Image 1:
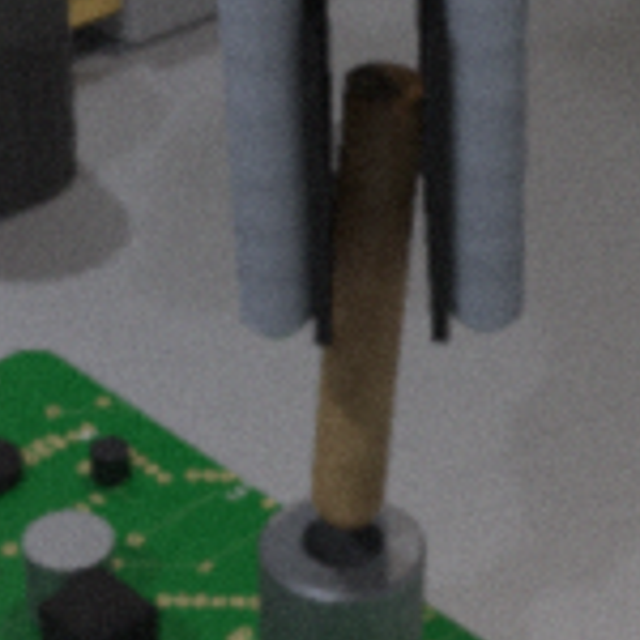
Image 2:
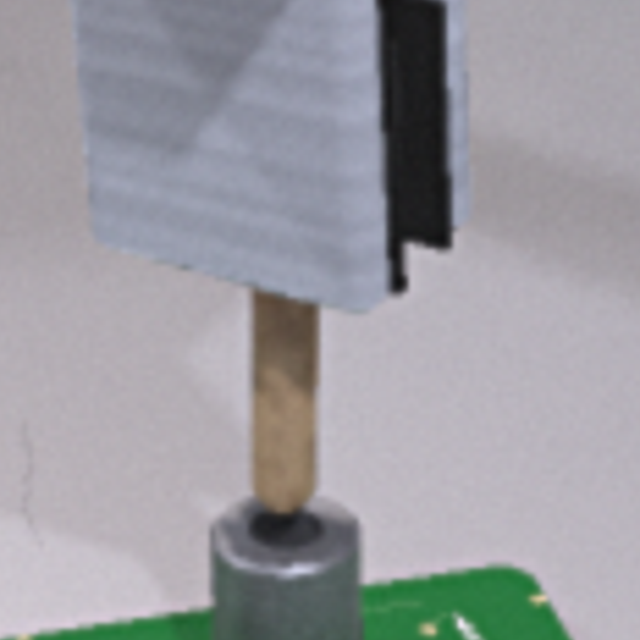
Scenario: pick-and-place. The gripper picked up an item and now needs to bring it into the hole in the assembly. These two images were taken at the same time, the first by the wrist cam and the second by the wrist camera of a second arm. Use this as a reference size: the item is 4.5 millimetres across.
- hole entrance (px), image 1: (342, 540)
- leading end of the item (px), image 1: (345, 519)
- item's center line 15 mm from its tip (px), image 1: (364, 312)
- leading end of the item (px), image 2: (283, 507)
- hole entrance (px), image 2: (285, 528)
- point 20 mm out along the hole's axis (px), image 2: (280, 262)
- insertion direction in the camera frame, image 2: [0.05, 0.89, 0.45]
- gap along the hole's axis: 1.5 mm
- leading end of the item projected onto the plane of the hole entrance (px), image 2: (284, 526)
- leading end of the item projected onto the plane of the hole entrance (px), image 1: (344, 538)
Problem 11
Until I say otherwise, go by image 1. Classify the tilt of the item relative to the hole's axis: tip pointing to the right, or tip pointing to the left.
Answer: left
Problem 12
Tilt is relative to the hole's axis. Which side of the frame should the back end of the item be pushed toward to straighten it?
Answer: Left
